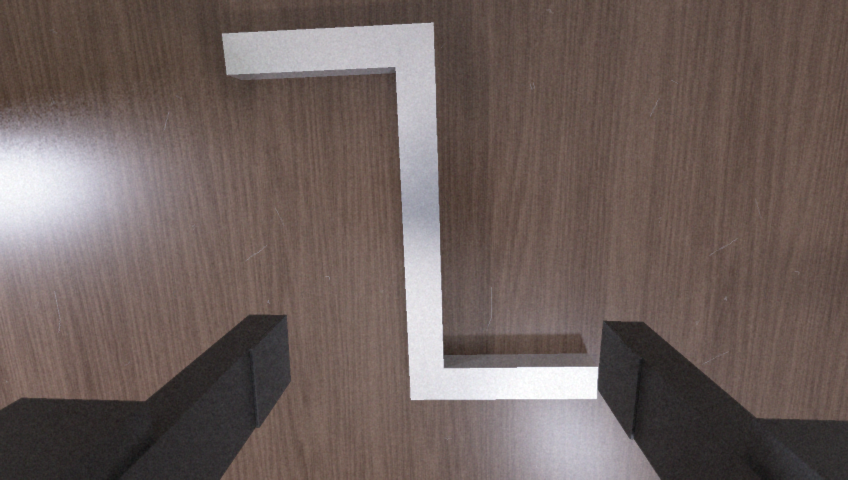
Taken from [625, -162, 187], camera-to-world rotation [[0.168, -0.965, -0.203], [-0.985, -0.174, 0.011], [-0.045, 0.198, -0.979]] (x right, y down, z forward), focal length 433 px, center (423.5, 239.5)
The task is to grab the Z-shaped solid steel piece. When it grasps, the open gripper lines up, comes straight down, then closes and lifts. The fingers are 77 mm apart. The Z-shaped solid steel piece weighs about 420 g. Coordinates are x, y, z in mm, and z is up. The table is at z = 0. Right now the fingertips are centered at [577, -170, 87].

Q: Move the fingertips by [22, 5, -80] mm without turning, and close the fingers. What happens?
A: It's held firmly, and lifts cleanly.

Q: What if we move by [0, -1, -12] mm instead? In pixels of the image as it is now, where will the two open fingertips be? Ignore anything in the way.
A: [309, 329] and [588, 335]

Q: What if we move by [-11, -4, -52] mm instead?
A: [345, 314] and [552, 317]

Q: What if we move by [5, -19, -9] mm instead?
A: [371, 330] and [662, 336]

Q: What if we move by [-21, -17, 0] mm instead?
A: [346, 433] and [647, 442]

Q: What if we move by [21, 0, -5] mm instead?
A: [304, 265] and [614, 269]

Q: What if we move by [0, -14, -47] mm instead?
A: [372, 296] and [590, 300]
